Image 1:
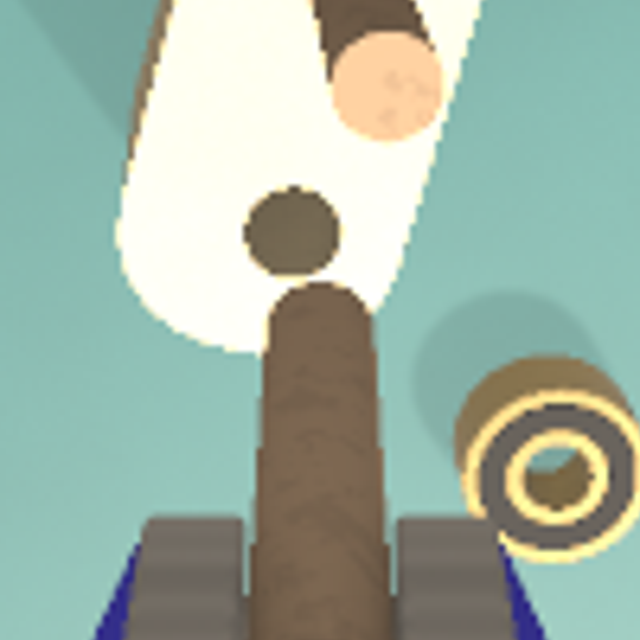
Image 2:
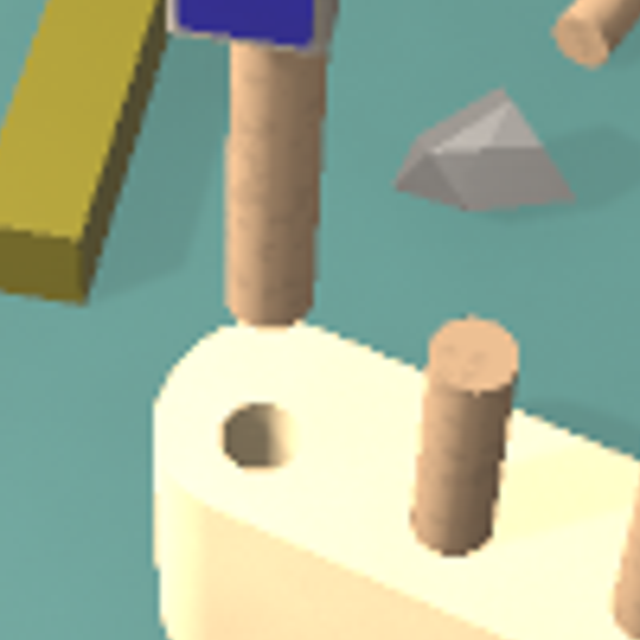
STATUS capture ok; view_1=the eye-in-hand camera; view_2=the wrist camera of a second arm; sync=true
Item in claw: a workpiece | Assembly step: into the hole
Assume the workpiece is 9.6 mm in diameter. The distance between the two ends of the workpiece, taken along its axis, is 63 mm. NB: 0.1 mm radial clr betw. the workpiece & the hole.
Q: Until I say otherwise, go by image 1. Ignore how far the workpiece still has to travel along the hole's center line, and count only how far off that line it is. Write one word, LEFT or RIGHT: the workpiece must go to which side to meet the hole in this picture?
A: LEFT
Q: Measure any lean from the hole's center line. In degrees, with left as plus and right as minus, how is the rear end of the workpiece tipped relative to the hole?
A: +3°
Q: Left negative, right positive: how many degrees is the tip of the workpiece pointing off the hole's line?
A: 3°
